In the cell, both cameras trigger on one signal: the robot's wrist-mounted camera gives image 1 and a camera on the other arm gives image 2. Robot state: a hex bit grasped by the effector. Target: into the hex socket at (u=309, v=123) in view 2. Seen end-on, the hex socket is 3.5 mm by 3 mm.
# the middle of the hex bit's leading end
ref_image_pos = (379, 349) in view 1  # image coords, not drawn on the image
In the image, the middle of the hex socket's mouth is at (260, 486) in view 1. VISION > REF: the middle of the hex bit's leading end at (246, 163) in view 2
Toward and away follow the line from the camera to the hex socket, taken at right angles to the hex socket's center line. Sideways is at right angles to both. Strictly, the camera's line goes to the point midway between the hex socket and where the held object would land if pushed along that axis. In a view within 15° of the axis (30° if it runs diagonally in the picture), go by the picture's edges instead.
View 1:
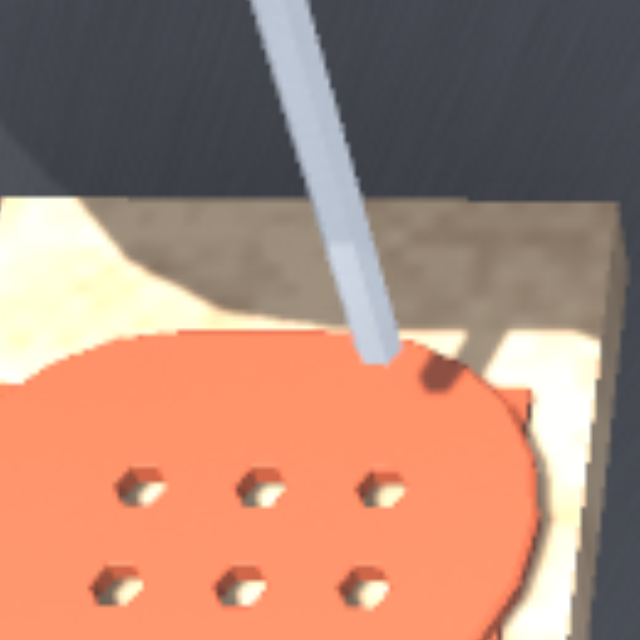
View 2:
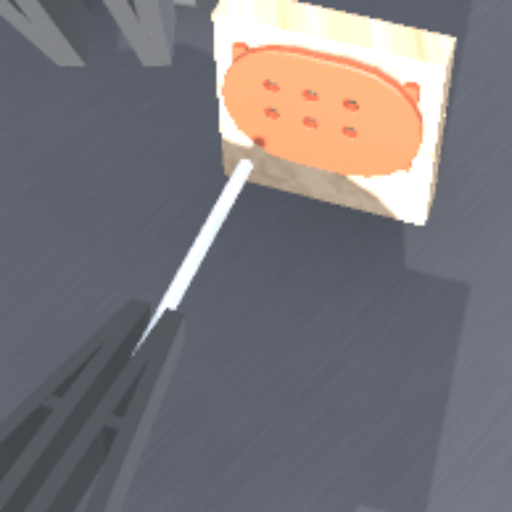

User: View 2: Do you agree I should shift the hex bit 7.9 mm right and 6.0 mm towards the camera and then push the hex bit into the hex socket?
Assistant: Not yet. Swing the hex bit's tail end 2.7° right and 3.0° away from the camera, pivoting on its leading end. Then make that move, and slide it straight in.
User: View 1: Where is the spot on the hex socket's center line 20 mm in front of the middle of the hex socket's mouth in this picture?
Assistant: (191, 308)
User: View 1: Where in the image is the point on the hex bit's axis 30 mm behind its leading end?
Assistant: (295, 60)
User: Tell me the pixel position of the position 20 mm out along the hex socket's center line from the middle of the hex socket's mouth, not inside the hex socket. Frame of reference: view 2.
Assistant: (276, 198)
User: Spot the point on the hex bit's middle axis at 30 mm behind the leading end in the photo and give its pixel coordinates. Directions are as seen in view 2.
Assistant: (184, 276)
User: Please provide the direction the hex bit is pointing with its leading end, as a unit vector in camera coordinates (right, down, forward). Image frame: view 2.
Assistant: [0.28, -0.66, 0.70]
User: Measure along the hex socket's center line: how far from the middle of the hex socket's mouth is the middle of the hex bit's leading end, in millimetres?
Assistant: 11.0 mm
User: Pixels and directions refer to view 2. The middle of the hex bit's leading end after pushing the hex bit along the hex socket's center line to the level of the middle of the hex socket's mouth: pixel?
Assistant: (265, 124)
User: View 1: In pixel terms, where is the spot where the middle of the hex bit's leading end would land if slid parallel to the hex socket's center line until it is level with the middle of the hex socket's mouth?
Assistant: (407, 444)
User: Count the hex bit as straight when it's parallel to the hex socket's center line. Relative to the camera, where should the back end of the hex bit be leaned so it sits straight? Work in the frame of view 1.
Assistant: Away from the camera
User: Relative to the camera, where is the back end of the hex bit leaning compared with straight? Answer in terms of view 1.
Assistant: Toward the camera
